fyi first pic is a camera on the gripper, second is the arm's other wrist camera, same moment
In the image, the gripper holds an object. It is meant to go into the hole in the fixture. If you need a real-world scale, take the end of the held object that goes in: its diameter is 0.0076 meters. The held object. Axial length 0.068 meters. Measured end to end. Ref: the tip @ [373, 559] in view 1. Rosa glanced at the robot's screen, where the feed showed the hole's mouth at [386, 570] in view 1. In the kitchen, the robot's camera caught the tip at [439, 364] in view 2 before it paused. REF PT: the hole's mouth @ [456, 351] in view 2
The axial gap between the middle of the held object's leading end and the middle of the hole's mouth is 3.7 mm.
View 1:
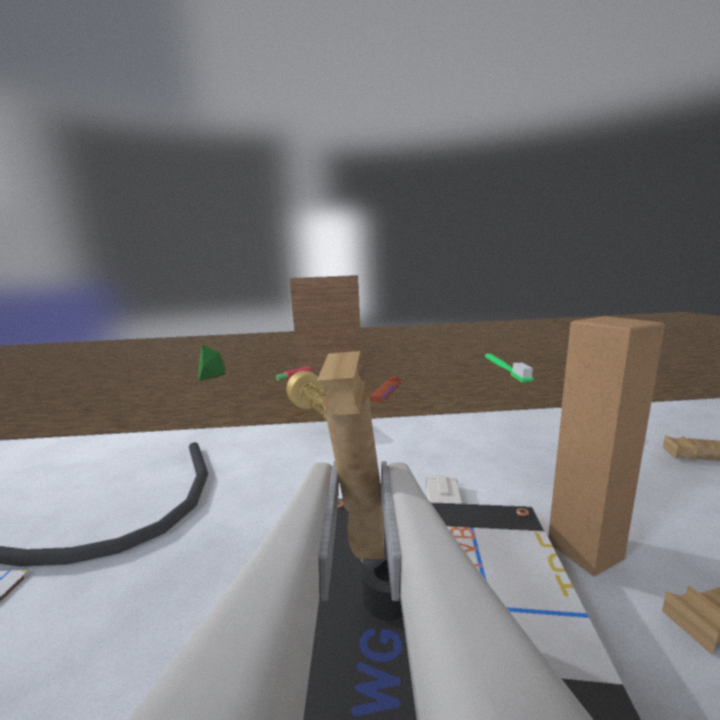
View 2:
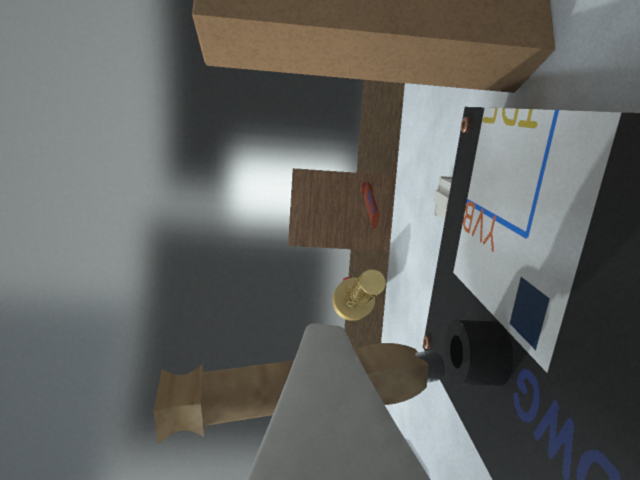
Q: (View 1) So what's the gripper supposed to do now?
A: Swing the object's back end 5° right and 9° away from the camera, pivoting on its tip. Shift the object 4.2 mm right and 0.7 mm towards the camera. Then push it straight in.
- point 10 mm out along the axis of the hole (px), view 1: [386, 543]
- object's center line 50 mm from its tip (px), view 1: [350, 427]
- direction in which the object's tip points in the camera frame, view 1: [0.13, 0.91, 0.40]
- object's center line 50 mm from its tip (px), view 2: [242, 392]
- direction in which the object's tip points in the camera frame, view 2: [0.97, -0.06, 0.22]
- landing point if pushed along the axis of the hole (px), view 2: [453, 365]
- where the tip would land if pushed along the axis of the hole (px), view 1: [373, 568]

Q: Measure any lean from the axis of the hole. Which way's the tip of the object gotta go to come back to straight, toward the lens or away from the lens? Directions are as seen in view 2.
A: Toward

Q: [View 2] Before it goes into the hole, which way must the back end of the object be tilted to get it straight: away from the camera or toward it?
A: The back end must be tilted 6° away from the camera.
